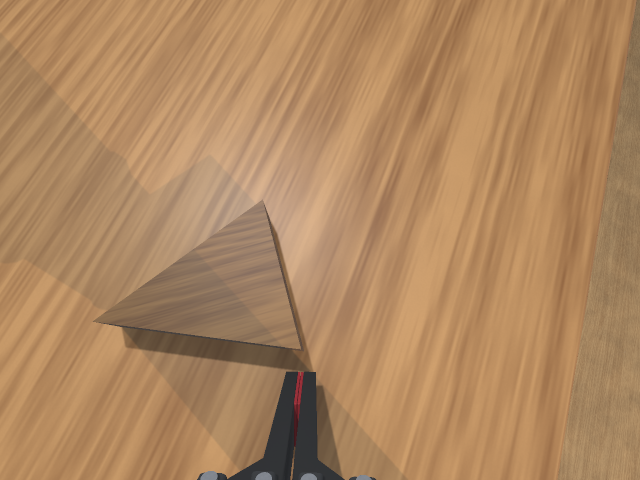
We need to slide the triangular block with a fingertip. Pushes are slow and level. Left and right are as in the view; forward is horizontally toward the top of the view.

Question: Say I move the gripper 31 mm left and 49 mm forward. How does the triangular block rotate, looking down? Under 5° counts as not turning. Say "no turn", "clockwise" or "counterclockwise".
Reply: counterclockwise

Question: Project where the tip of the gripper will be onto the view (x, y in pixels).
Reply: (236, 280)

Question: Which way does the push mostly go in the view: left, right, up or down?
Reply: up

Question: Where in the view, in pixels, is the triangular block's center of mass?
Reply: (226, 291)

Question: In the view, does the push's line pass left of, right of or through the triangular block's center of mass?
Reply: Right of it
